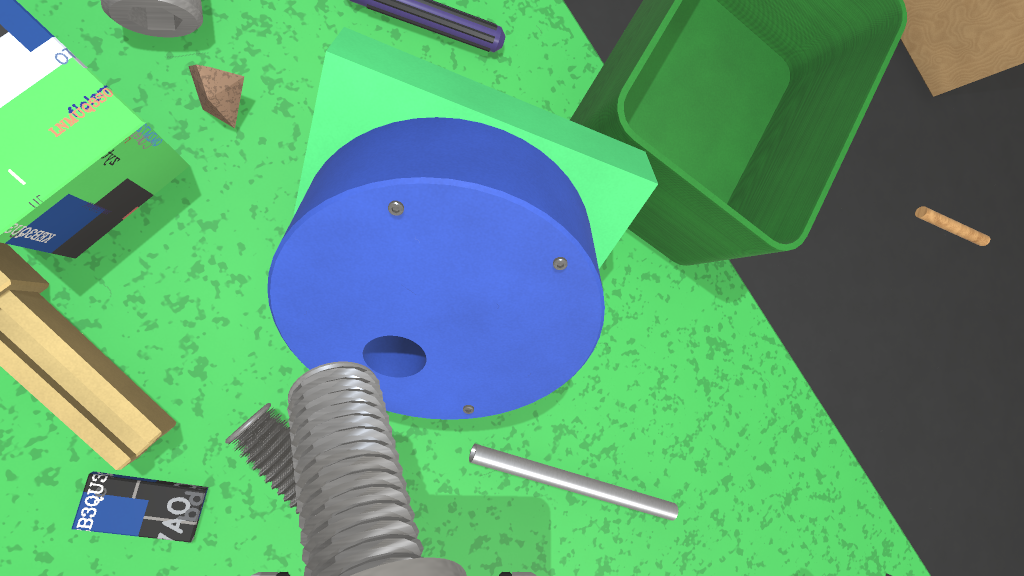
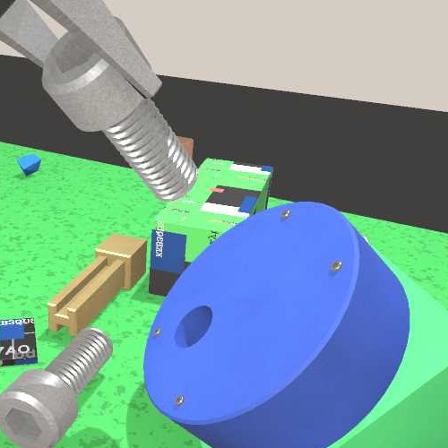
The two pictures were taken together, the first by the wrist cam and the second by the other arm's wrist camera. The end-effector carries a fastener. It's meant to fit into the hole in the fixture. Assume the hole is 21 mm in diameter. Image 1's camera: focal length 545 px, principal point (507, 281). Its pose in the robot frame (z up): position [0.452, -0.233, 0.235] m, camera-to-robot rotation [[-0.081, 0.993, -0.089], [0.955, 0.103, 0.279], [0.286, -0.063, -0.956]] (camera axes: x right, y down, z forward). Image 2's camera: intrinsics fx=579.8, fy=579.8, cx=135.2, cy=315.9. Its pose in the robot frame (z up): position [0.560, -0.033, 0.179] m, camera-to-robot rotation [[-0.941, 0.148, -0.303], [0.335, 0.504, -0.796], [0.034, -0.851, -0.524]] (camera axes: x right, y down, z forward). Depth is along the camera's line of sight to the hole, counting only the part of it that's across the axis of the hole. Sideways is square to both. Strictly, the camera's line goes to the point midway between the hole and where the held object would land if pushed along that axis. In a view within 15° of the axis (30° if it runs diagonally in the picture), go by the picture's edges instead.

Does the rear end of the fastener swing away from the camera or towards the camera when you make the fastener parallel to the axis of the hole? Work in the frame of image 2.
away
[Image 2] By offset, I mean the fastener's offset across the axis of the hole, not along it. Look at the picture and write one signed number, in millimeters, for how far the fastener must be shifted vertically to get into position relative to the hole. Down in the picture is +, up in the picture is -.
+39 mm
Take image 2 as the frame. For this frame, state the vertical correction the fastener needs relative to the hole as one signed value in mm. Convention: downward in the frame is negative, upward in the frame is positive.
-39 mm
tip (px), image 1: (333, 390)
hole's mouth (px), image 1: (394, 357)
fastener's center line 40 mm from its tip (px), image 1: (366, 566)
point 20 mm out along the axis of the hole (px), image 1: (384, 407)
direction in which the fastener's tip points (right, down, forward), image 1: [-0.36, -0.60, 0.71]
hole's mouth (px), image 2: (193, 326)
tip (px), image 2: (176, 181)
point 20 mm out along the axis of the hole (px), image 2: (160, 299)
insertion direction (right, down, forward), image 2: [0.70, 0.54, 0.46]
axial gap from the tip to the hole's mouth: 44 mm
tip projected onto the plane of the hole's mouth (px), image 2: (246, 249)
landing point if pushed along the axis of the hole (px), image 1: (371, 264)
